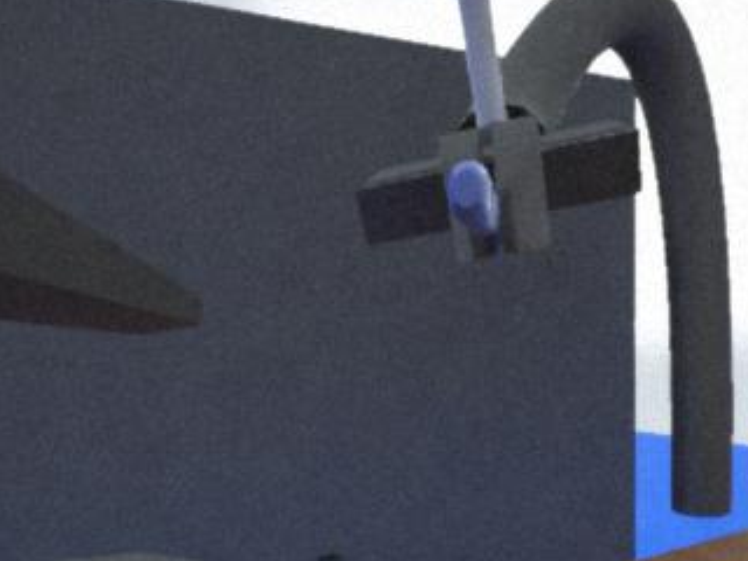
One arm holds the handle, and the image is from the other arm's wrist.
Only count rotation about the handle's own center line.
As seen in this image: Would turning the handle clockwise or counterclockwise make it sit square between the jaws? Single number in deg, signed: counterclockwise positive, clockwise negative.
12
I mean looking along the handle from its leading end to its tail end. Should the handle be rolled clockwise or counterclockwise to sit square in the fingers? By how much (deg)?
Counterclockwise, 12°
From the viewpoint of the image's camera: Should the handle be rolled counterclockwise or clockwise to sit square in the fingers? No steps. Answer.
Counterclockwise
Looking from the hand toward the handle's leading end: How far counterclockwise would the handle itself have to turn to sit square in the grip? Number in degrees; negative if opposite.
-12
